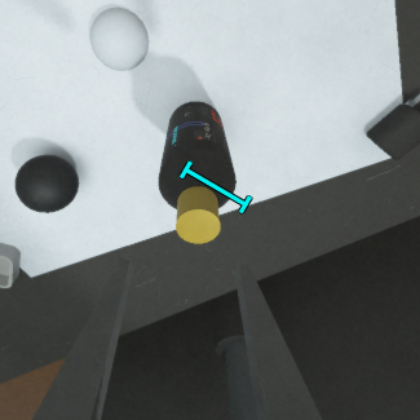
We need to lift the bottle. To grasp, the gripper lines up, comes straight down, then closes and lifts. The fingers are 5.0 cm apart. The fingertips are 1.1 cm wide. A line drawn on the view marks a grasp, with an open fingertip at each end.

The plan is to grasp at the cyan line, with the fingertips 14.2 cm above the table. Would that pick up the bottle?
No.
